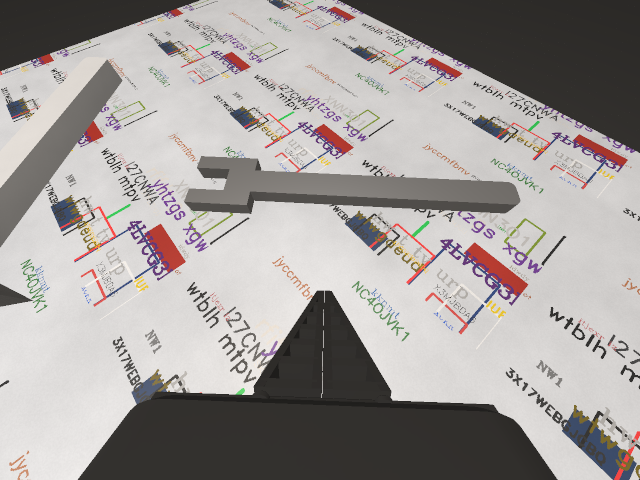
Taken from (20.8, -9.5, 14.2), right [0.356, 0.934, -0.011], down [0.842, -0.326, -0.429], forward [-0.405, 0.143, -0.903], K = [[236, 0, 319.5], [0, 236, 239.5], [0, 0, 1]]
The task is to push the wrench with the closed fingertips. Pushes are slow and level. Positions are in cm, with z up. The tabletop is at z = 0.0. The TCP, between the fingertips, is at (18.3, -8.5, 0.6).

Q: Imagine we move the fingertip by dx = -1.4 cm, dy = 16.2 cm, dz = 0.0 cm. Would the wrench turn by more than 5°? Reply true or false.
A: false

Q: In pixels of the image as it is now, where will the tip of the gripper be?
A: (533, 195)
